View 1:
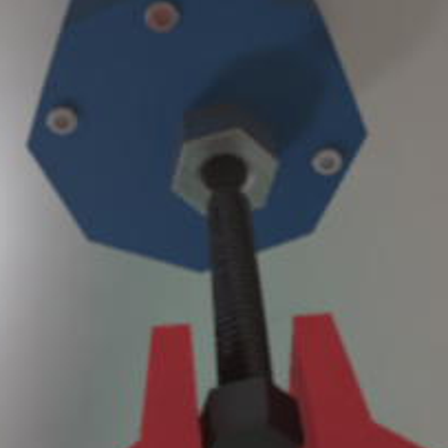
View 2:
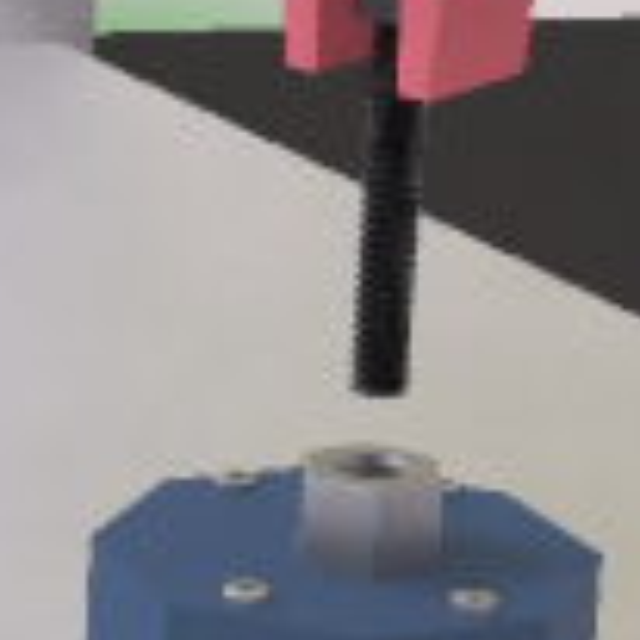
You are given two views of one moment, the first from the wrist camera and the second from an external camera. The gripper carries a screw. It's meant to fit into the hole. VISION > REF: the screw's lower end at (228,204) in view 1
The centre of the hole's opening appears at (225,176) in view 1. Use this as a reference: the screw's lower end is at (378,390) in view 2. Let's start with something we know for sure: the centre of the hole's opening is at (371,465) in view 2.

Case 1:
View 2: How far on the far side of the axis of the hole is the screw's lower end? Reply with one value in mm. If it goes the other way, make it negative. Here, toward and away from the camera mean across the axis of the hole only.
0
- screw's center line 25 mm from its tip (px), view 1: (237,295)
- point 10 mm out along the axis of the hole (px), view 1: (228,206)
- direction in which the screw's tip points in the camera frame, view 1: [0.02, -0.70, 0.71]
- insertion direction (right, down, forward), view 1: [0.02, -0.70, 0.71]
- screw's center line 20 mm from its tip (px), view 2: (388,242)
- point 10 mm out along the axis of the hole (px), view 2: (376,392)
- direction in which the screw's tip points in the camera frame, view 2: [-0.05, 0.97, 0.23]
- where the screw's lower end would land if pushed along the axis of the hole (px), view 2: (373,464)
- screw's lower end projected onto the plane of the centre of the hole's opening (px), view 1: (224,175)
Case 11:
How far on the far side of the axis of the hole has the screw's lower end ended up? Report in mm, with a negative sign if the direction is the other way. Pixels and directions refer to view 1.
0
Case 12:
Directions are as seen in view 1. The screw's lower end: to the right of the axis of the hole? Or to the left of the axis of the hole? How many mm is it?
0 mm
